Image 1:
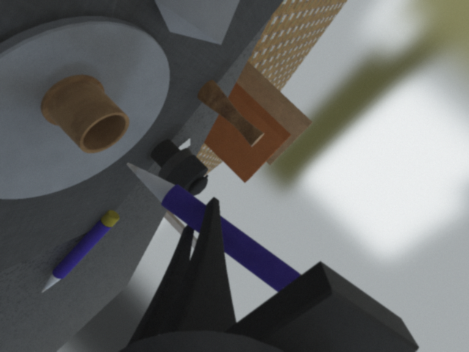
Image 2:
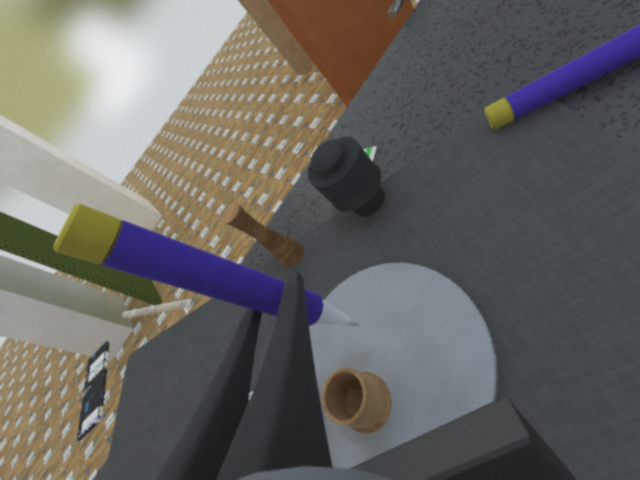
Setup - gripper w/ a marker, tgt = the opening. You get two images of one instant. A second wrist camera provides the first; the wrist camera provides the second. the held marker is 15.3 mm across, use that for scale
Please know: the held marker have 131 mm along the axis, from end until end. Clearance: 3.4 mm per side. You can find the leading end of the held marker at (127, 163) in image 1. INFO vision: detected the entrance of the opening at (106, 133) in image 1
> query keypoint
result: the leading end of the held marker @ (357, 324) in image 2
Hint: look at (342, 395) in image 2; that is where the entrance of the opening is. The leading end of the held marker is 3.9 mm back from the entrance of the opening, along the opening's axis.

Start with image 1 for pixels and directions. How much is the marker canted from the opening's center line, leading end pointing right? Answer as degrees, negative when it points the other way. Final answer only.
-9
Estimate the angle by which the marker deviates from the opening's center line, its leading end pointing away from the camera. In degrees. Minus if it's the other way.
5
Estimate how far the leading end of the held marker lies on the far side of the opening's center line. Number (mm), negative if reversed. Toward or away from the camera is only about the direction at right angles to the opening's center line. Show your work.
Image 1: leading end at (127, 163), opening at (106, 133)
Image 2: leading end at (357, 324), opening at (342, 395)
Let g be the gap along the axis, d the offset away from image 1's camera, and s the offset to the right in image 1
s ≈ -2.9 mm
In image 1 it looks 20.2 mm out along the axis: 0.87 g + 0.49 d + 0.01 s = 20.2
In image 2 it looks -34.5 mm across the axis (down is positive): -1.0 d = -34.5
Solving: g = 3.8 mm, d = 34.5 mm
Answer: 34.5
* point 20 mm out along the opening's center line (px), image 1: (134, 163)
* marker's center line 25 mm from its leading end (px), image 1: (159, 187)
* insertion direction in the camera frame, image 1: [-0.71, -0.70, 0.07]
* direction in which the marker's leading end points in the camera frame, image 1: [-0.81, -0.57, 0.11]
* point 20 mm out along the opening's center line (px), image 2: (318, 388)
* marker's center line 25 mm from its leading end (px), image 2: (323, 313)
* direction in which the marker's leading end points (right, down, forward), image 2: [0.72, 0.37, 0.59]
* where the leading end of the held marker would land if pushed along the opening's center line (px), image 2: (361, 326)
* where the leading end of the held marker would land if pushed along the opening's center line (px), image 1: (123, 159)
